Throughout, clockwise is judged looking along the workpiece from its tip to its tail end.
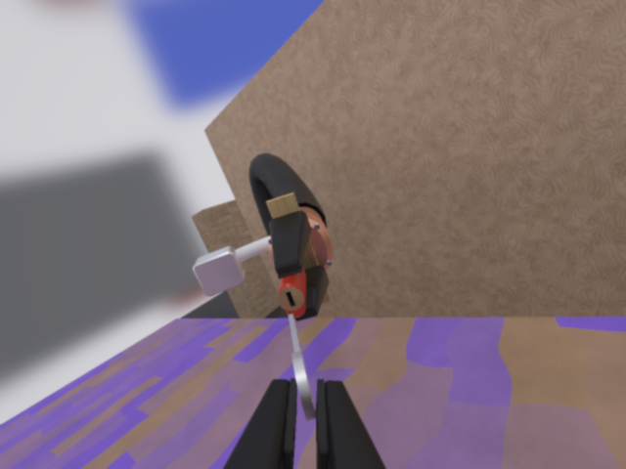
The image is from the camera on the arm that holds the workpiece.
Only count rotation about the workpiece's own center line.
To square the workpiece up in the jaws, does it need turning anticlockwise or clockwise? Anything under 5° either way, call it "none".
anticlockwise
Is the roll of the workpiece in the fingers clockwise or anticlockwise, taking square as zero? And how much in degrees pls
14° clockwise
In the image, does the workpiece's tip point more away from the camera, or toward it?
away
